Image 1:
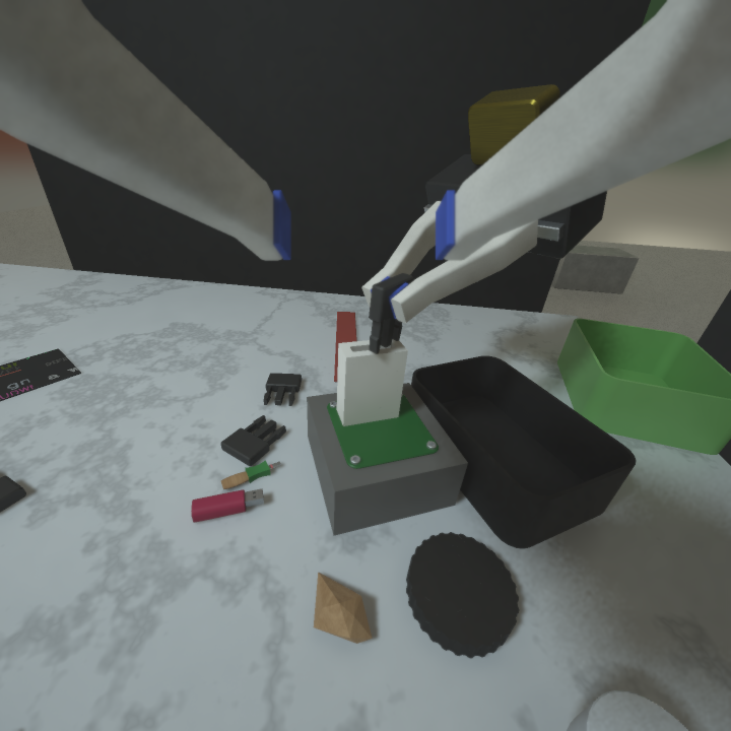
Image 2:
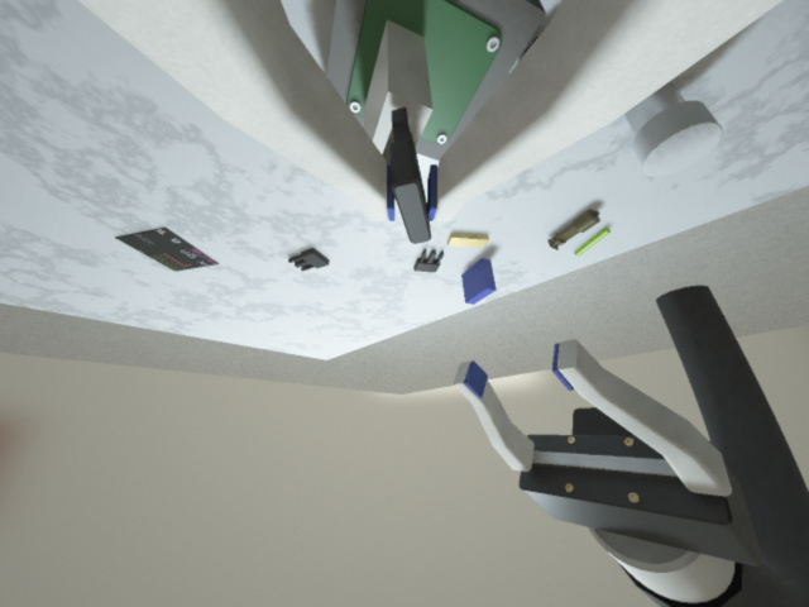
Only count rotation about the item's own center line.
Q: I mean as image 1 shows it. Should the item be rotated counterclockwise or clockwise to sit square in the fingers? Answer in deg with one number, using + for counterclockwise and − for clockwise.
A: -12.7

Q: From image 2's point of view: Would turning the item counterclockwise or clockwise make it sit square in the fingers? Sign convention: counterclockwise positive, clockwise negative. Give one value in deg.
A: -12.7

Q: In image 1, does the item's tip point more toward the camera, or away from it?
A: away
